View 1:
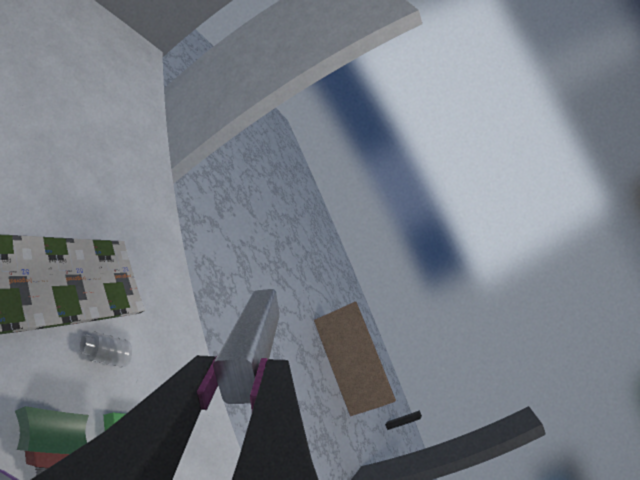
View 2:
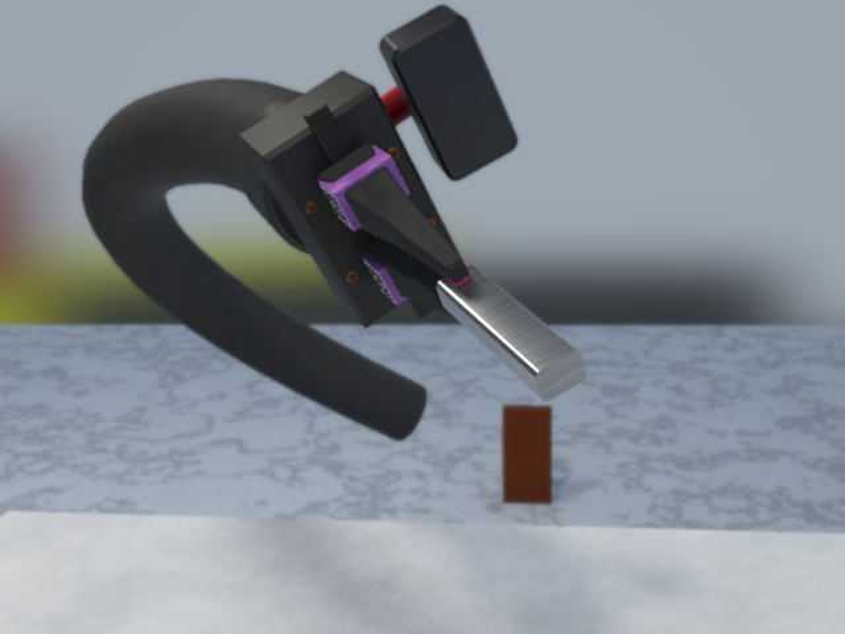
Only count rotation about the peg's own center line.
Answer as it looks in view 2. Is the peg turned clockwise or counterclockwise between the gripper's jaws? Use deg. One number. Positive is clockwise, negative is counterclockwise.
7
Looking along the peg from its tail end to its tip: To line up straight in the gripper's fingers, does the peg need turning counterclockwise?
No
